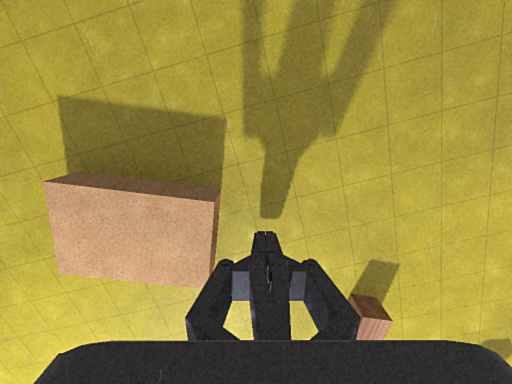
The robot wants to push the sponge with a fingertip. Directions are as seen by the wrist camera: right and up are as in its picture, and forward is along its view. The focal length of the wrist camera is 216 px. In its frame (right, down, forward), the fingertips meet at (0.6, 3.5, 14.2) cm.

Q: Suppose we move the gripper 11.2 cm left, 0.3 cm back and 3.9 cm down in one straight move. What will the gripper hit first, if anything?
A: The sponge

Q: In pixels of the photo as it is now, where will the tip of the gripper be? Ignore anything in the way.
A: (91, 306)

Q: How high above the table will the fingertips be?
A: 2.9 cm

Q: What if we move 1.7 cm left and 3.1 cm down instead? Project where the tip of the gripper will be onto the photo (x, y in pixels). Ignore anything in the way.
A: (238, 291)

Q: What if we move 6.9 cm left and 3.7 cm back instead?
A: (125, 263)

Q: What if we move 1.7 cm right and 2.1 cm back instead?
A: (297, 253)

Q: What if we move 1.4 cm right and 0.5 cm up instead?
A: (286, 237)

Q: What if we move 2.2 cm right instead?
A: (298, 244)

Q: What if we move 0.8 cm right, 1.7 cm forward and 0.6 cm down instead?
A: (275, 247)
